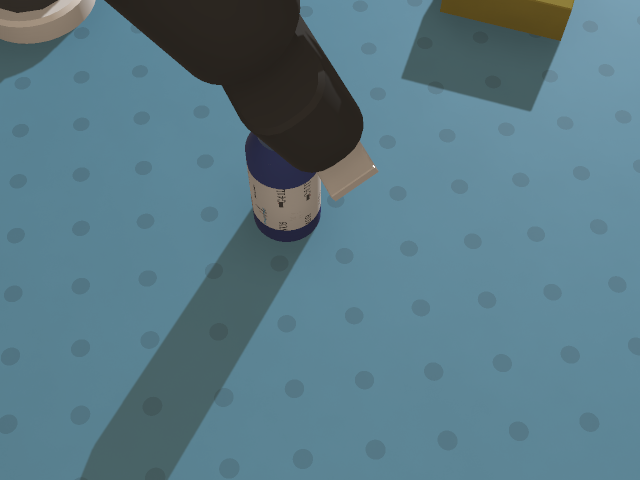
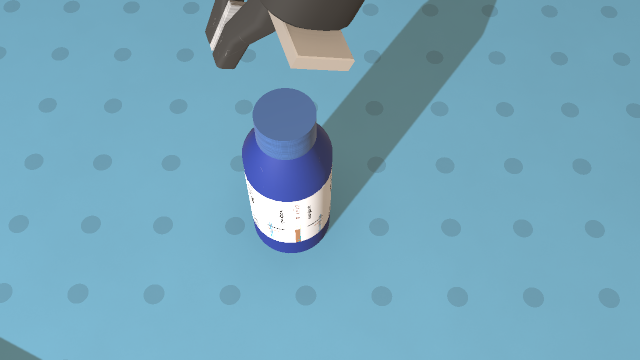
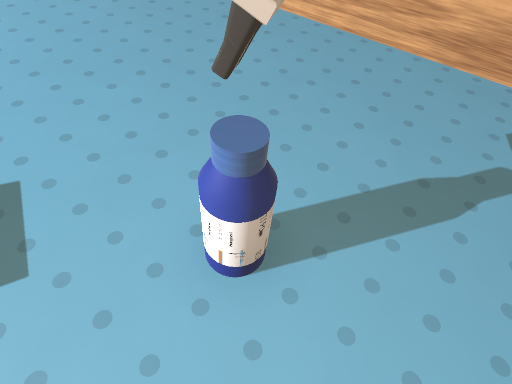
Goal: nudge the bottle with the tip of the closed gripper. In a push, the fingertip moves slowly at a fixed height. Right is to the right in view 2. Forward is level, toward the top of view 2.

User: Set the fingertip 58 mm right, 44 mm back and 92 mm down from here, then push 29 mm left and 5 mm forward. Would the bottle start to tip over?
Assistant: No.

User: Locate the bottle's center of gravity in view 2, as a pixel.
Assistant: [289, 179]
